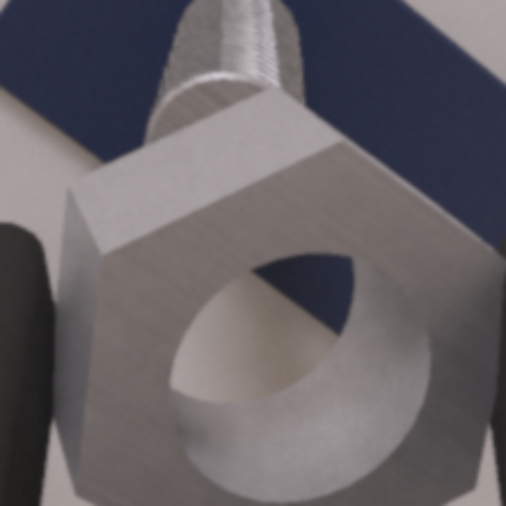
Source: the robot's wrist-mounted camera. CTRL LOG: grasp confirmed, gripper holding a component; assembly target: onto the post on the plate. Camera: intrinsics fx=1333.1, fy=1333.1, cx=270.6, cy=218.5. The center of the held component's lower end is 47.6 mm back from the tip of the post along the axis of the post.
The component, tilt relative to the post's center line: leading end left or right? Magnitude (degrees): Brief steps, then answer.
Leading end at (243, 296)
10 mm back along its center line: (276, 343)
If it were straight, that would be at (241, 347)
The difference has a component of 35.3 px right
At about 12.73 px/mm, that's 35.3 / 12.73 = 2.8 mm
Its rear end leans asin(2.8 / 10) = 16° that way, so its leading end points left
Answer: Left, 16°

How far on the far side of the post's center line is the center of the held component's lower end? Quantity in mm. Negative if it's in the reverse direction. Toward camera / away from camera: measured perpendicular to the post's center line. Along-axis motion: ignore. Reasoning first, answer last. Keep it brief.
Leading end at (243, 296), post at (225, 152)
Gap along the axis ≈ 47.6 mm
Pushed straight on, it lands at (251, 135)
Its miss has a component of 18.2 px closer to the camera
Scale that way ≈ 8.03 px/mm
Offset = 18.2 / 8.03 = 2.3 mm
Answer: -2.3

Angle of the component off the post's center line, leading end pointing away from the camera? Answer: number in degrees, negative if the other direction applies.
+2
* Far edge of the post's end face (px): (220, 222)
